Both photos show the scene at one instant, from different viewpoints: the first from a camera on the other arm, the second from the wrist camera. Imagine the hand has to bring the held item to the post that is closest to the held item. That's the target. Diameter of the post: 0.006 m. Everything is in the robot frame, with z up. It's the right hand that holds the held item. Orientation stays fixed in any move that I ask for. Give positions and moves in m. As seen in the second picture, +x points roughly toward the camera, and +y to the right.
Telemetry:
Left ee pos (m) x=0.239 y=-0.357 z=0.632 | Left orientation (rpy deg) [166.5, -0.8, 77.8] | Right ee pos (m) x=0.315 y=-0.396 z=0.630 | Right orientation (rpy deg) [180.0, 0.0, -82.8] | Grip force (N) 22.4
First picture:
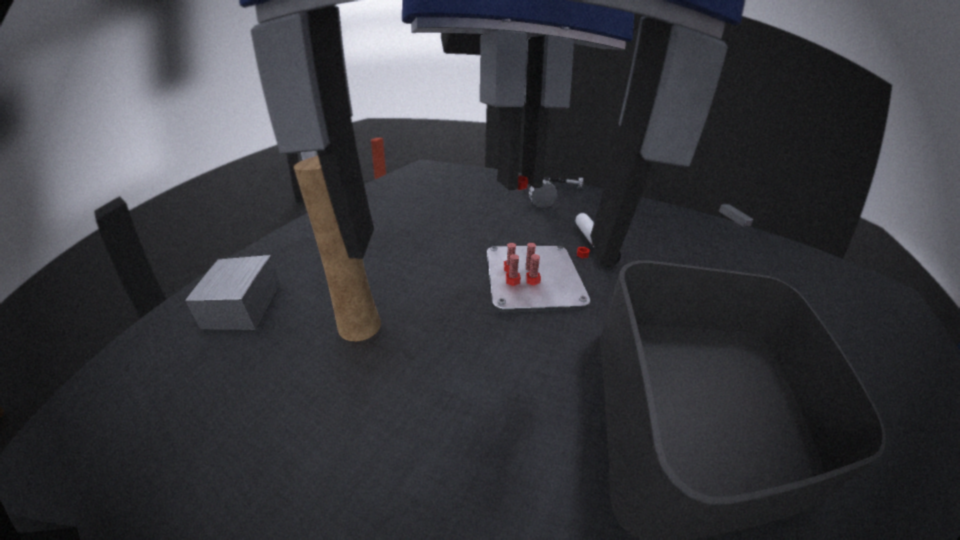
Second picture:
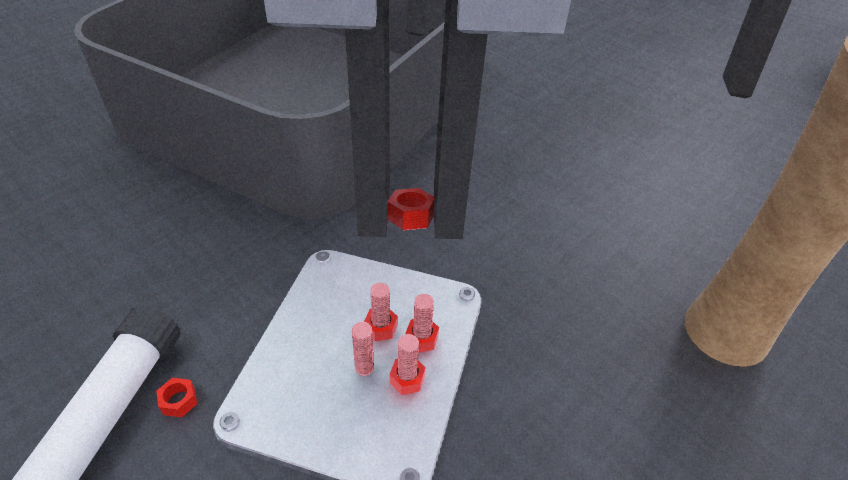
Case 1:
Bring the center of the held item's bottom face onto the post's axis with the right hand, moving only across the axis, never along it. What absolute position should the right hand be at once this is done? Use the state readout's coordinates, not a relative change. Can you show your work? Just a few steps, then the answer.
Now at x=0.315 y=-0.396 z=0.630
Move by x=0.004 y=0.001 z=0.000
x: 0.315 + 0.004 = 0.319
y: -0.396 + 0.001 = -0.395
z: 0.630 + 0.000 = 0.630
Answer: x=0.319 y=-0.395 z=0.630

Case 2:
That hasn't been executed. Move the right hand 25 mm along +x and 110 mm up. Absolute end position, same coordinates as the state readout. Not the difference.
x=0.340 y=-0.396 z=0.740

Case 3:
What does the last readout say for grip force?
22.4 N
